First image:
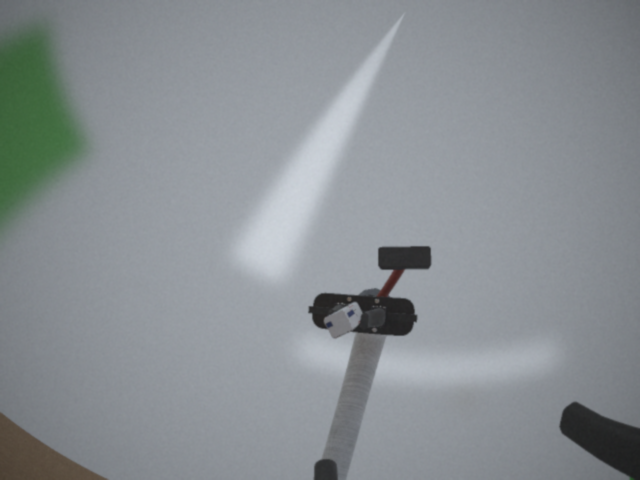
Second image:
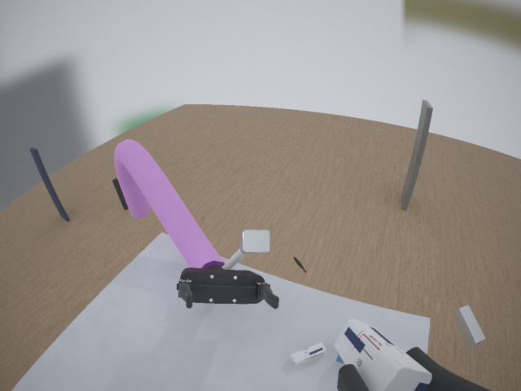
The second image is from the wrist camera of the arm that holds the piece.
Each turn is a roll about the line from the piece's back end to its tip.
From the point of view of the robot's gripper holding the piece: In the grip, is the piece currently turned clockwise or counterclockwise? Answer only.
clockwise
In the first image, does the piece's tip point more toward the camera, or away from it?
toward
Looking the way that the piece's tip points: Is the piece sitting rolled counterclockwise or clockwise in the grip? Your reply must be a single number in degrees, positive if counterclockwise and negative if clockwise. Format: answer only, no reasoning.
-31
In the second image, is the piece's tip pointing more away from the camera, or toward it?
away
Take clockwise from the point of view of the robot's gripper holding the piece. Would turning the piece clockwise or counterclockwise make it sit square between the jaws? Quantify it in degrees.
counterclockwise, 31°
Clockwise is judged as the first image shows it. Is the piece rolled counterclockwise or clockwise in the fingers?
counterclockwise
